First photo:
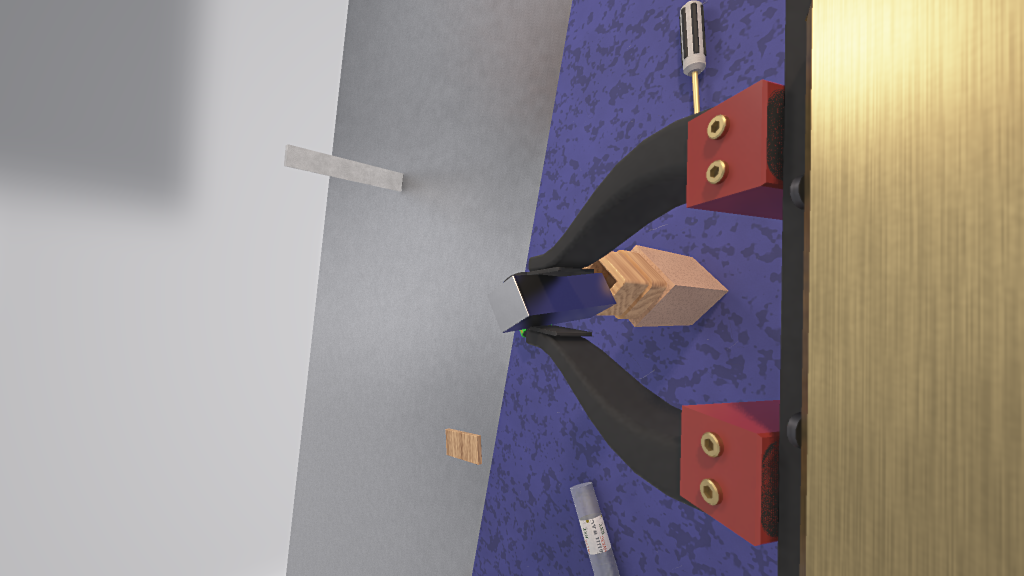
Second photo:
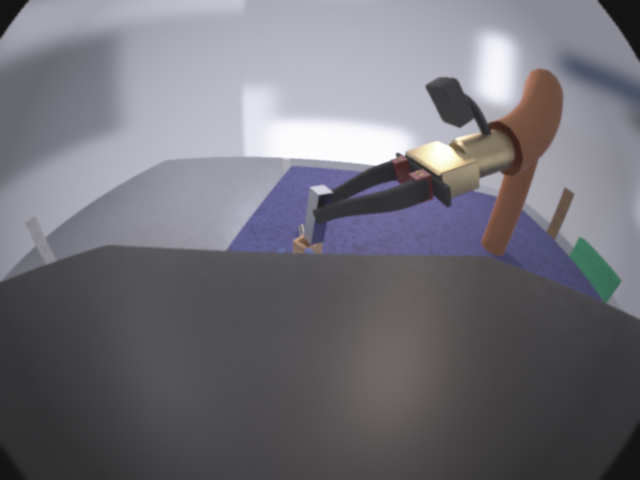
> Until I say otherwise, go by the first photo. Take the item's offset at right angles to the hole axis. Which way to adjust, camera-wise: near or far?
Far.
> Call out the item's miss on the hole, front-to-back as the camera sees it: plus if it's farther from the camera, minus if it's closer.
-7 mm
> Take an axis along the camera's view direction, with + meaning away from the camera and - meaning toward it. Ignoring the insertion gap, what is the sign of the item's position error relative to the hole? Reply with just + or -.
-
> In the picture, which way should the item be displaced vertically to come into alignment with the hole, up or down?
Up
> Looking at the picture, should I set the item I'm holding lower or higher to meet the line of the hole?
higher
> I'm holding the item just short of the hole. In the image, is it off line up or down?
down
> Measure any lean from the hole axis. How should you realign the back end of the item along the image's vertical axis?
Tilt it up
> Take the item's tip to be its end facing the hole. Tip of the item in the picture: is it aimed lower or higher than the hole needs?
higher
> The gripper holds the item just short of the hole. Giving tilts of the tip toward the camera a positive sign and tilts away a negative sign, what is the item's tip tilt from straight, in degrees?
-5°
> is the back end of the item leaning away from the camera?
no
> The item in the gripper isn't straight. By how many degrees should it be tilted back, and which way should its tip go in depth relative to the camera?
5°, tip toward the camera
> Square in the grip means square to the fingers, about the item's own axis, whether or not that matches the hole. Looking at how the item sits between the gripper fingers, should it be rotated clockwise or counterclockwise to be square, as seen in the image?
Clockwise
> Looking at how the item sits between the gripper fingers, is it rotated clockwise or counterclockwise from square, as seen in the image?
Counterclockwise
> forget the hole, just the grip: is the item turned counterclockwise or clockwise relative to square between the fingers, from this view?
counterclockwise
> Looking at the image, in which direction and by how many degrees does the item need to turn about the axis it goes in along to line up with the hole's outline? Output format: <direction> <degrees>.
counterclockwise 18
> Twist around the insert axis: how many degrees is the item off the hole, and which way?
18°, clockwise
